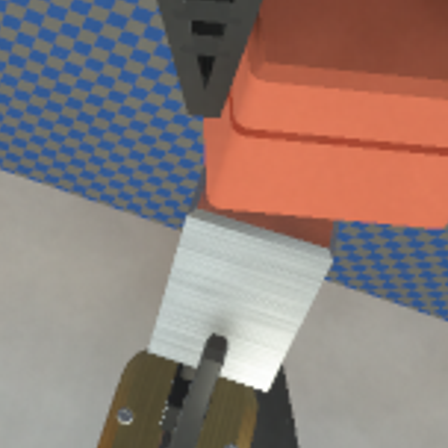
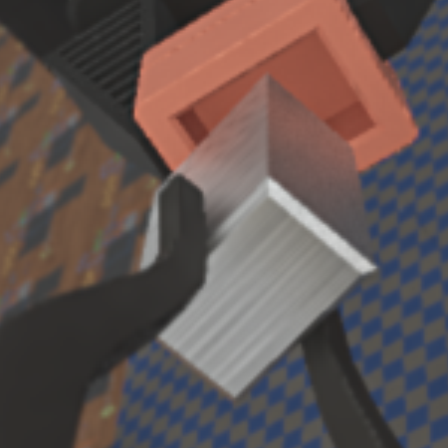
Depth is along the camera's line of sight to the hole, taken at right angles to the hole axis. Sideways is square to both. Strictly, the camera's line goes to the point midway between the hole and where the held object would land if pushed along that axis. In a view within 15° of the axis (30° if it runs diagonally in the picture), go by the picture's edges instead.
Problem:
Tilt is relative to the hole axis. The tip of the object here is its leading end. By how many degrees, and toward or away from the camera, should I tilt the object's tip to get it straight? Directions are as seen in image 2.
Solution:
2.9 degrees, toward the camera.
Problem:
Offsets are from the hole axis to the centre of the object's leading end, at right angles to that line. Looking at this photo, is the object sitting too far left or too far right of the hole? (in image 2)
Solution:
It's sitting too far left.
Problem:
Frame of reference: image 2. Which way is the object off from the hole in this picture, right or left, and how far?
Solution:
Left, 4 mm
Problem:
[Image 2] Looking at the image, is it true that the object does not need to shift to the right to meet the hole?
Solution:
No
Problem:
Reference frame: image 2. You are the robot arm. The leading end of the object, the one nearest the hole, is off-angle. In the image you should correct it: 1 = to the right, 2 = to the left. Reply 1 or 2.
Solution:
2
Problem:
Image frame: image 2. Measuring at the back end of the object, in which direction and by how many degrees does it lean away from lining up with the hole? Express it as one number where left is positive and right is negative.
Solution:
+1.6°
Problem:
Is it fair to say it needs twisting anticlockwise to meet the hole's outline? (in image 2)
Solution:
No
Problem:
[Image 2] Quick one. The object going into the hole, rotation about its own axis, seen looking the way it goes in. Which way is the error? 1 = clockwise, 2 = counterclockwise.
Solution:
2
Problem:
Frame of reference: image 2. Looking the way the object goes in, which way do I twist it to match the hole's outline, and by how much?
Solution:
Clockwise, 16.0°
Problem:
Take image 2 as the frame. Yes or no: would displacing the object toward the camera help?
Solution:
Yes
